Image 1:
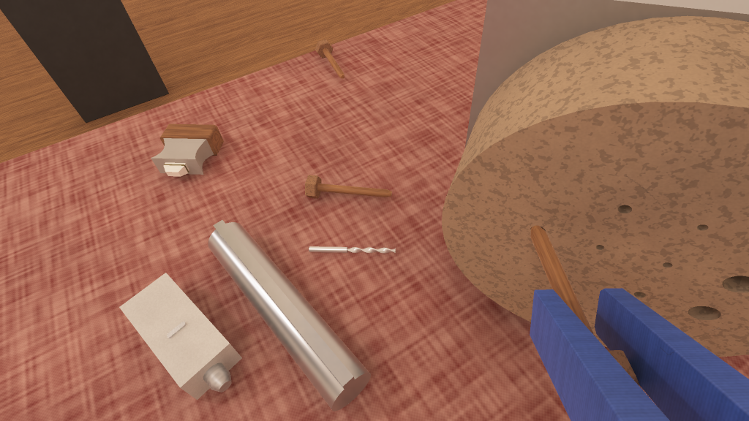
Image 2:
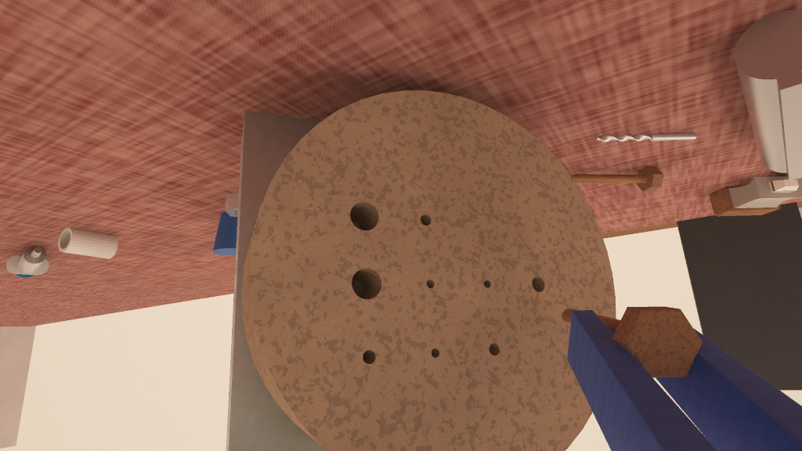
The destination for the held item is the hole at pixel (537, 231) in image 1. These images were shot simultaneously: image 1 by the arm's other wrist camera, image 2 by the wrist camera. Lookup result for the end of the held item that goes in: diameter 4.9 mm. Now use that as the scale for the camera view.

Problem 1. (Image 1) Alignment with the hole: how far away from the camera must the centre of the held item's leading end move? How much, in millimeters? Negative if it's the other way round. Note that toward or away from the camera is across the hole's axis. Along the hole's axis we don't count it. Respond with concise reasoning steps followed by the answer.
Image 1: tip at [535, 228], hole at [537, 231]
Image 2: tip at [566, 315], hole at [538, 284]
Let g be the gap along the axis, d the offset away from image 1's camera, and s the offset to the right in image 1
s ≈ -0.8 mm
In image 1 it looks -0.6 mm out along the axis: 0.77 g + 0.64 d = -0.6
In image 2 it looks 11.4 mm across the axis (down is positive): -1.0 d - 0.06 s = 11.4
Solving: g = 8.7 mm, d = -11.4 mm
So: 11.4
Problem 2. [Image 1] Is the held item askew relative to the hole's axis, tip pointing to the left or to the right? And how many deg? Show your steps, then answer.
Tip at [535, 228]
30 mm back along its center line: [570, 306]
If it were straight, that would be at [519, 309]
The difference has a component of 49.0 px to the right
At about 4.03 px/mm, that's 49.0 / 4.03 = 12.2 mm
Its rear end leans asin(12.2 / 30) = 24° that way, so its tip points to the left
So: 24° left
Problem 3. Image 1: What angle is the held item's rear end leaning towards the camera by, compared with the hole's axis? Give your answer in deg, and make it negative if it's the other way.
8
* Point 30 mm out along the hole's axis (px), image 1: [523, 304]
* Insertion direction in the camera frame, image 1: [0.38, -0.73, 0.57]
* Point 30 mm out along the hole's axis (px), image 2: [608, 268]
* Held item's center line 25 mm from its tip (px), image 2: [601, 325]
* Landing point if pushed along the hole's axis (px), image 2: [548, 317]
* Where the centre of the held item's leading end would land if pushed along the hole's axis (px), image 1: [539, 209]
